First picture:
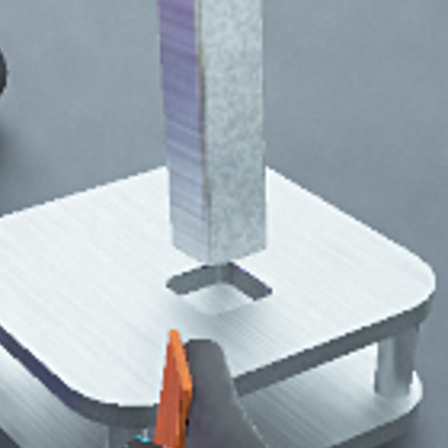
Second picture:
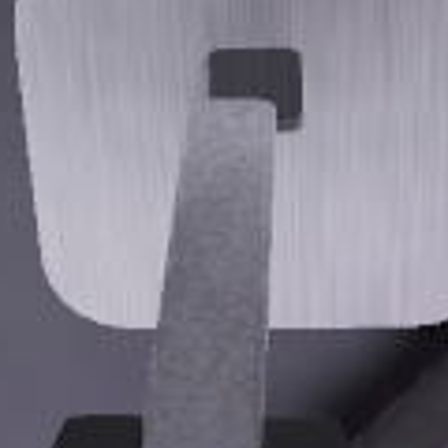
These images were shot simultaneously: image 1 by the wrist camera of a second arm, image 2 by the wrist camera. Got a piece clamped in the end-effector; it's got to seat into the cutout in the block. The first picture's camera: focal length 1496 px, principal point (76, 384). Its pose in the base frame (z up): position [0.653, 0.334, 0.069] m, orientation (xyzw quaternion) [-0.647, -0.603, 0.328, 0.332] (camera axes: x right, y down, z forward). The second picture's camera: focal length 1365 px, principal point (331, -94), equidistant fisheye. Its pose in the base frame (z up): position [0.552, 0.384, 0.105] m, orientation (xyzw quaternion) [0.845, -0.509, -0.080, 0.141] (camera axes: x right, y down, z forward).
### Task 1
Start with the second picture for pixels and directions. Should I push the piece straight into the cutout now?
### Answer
Not yet. Tilt the piece's back end 6.6 deg toward the camera, pivoting on its tip. Roll it 2.6 deg counterclockwise, as seen from its back end. Shift the piece 2.1 mm right and 3.5 mm toward the camera. Then slide it straight in.
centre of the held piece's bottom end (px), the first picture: (219, 249)
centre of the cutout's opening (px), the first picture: (217, 286)
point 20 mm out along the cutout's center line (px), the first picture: (222, 142)
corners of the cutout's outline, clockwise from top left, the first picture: (161, 281), (226, 259), (274, 292), (208, 316)
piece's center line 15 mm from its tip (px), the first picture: (214, 138)
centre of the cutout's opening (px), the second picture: (255, 92)
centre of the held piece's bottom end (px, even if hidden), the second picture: (231, 132)
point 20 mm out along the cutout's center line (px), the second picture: (246, 184)
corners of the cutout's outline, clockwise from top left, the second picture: (206, 50), (300, 49), (302, 133), (210, 134)
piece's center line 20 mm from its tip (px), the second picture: (221, 249)
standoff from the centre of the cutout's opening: 3.1 mm
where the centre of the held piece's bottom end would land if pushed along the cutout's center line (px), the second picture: (233, 118)
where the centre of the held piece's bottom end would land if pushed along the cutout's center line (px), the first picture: (218, 270)
